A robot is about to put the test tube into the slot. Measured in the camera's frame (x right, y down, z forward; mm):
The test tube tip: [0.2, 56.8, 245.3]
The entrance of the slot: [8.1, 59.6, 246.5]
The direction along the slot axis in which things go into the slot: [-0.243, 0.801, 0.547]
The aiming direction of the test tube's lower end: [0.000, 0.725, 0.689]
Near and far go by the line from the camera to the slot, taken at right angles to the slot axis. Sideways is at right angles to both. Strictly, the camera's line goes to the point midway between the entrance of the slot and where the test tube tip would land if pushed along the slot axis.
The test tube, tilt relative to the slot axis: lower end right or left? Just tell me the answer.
Right

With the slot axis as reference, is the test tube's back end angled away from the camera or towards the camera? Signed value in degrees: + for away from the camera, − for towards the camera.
-13

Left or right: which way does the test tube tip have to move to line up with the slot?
Right
